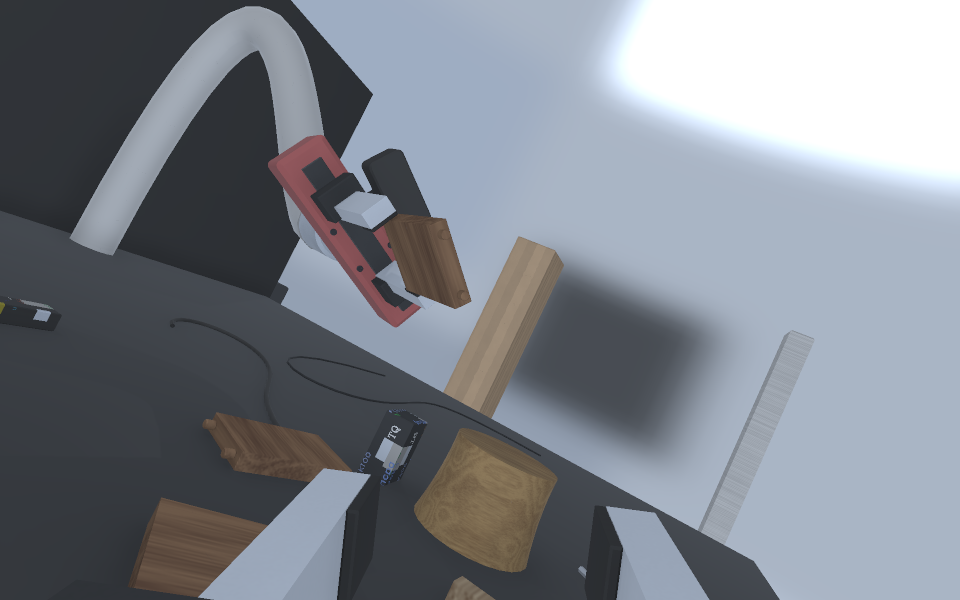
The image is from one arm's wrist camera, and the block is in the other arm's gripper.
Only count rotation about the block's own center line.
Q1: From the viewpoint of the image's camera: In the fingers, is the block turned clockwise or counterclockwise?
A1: clockwise

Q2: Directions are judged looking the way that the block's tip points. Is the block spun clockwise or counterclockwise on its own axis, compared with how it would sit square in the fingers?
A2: counterclockwise

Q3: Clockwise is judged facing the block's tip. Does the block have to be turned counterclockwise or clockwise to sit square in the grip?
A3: counterclockwise

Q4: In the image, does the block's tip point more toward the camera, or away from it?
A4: toward
